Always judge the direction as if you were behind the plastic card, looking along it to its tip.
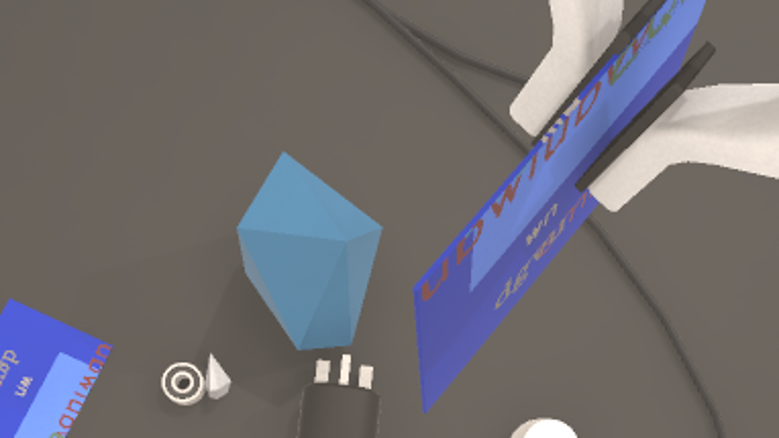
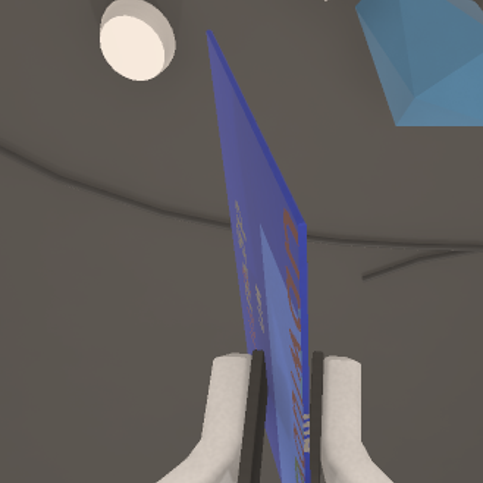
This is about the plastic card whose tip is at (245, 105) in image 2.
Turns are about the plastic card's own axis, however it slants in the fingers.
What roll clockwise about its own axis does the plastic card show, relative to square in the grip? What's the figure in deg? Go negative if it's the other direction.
+19
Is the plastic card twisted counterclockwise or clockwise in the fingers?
clockwise
